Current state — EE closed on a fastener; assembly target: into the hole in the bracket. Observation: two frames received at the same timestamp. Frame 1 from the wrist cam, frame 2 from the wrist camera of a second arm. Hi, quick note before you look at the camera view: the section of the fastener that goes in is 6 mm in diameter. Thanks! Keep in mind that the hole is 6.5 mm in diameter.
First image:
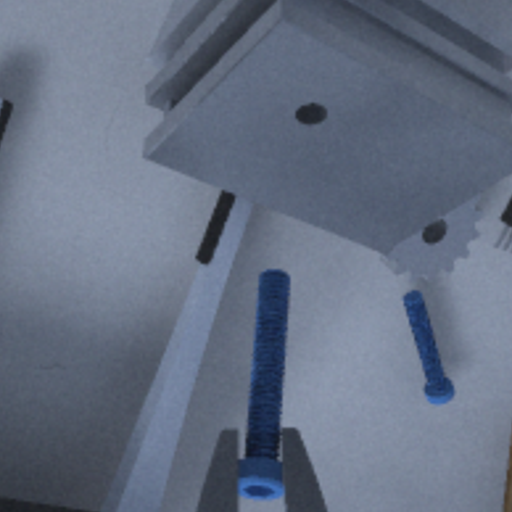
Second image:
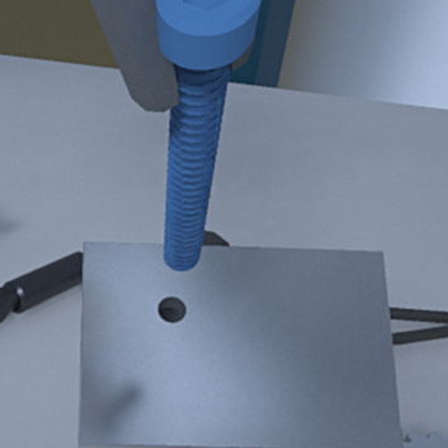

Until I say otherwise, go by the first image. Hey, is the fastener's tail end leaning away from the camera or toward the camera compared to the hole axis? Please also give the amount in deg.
5.3 degrees toward
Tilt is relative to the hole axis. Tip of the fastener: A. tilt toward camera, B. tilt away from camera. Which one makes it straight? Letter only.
A
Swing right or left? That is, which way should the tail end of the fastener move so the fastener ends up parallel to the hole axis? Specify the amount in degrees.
5.0 degrees right
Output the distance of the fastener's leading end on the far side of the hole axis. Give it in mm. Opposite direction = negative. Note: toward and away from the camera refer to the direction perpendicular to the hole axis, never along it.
3.4
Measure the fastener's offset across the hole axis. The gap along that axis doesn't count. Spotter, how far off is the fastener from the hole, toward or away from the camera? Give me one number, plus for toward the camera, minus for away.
-3.4 mm
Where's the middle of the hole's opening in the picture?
[311, 114]
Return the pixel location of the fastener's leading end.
[274, 277]
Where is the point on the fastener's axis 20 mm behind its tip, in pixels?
[267, 371]
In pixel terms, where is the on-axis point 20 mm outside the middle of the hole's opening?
[316, 198]
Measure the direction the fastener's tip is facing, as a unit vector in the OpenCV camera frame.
[0.07, -0.86, 0.51]
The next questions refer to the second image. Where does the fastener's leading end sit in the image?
[181, 256]
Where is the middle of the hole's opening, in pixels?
[171, 309]
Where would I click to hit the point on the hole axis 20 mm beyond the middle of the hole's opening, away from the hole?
[189, 261]
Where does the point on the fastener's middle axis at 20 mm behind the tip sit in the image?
[190, 166]
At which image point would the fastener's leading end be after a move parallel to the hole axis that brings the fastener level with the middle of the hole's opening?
[152, 342]
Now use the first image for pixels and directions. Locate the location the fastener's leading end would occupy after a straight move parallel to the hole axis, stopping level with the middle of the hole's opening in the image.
[269, 127]
